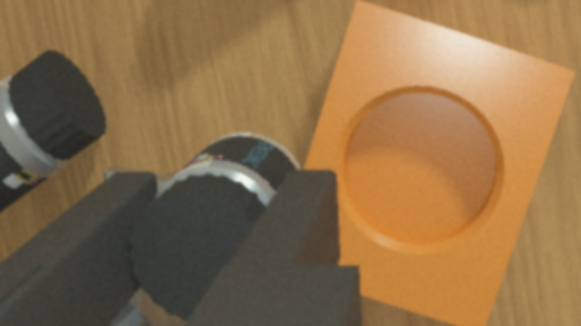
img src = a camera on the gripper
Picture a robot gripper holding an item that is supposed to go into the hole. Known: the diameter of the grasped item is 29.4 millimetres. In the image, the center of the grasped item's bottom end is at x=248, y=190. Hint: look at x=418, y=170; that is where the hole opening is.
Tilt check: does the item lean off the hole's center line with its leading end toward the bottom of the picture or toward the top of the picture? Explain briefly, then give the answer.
Leading end at x=248, y=190
30 mm back along its center line: x=218, y=229
If it were straight, that would be at x=217, y=215
The difference has a component of 14.8 px toward the bottom of the picture
At about 4.65 px/mm, that's 14.8 / 4.65 = 3.2 mm
Its rear end leans asin(3.2 / 30) = 6° that way, so its leading end points toward the top of the picture
Answer: up

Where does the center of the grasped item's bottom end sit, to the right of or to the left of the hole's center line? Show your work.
Leading end at x=248, y=190, hole at x=418, y=170
Gap along the axis ≈ 14.2 mm
Pushed straight in, it lands at x=261, y=180
Its miss has a component of 158.0 px to the left
Scale that way ≈ 3.91 px/mm
Offset = 158.0 / 3.91 = 40.4 mm
Answer: left
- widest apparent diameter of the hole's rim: 155 px
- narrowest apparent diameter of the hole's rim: 152 px
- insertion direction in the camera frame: [0.00, -0.22, 0.98]
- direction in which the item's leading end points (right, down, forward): [0.00, -0.32, 0.95]
